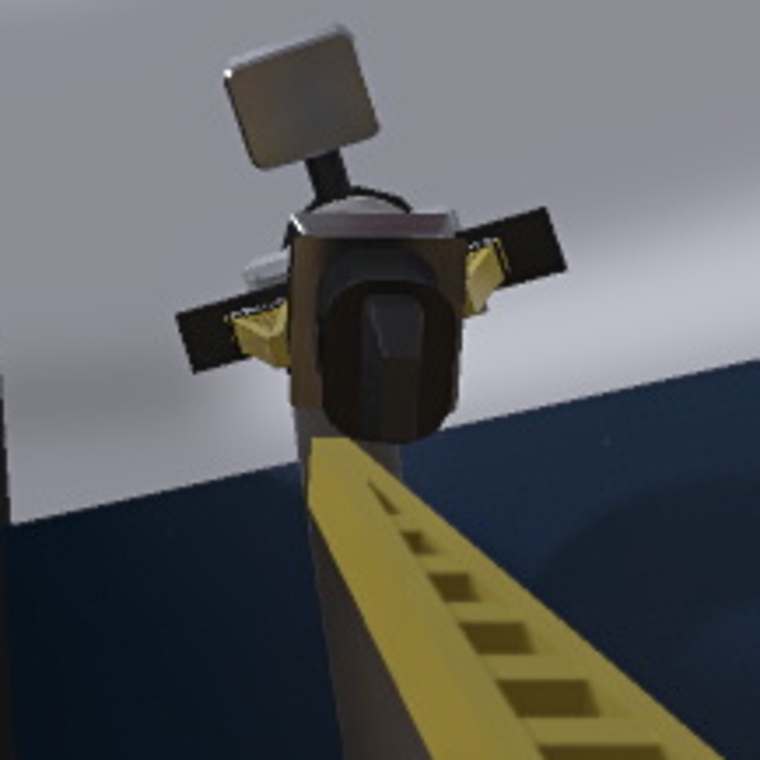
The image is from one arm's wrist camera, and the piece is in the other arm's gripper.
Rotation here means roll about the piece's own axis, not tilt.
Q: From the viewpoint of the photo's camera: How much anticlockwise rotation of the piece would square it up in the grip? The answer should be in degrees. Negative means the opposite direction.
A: 19
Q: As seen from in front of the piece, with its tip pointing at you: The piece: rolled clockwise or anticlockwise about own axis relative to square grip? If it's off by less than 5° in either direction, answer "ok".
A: clockwise
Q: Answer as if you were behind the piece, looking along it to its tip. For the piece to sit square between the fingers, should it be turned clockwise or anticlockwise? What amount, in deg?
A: clockwise, 19°
